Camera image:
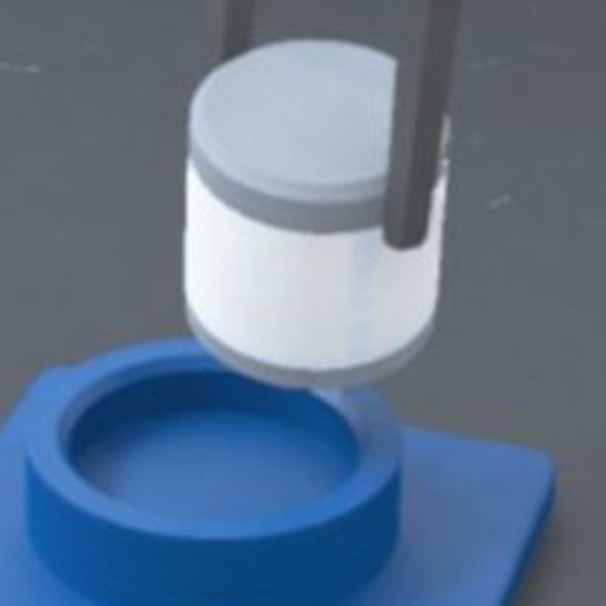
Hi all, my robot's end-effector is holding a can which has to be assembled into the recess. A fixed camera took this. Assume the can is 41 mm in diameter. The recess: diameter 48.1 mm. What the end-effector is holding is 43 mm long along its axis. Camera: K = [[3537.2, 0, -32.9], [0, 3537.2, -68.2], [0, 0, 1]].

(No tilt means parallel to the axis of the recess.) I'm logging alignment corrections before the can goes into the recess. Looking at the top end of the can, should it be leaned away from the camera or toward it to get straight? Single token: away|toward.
away

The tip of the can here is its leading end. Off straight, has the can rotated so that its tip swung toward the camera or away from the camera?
Away from the camera

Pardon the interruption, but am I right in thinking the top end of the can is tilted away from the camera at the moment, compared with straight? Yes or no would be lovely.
No

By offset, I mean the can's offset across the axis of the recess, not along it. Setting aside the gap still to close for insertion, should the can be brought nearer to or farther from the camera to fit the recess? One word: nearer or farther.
nearer

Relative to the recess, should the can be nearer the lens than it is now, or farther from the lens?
Nearer

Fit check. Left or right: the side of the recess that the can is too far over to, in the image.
Right

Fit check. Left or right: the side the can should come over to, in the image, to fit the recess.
Left
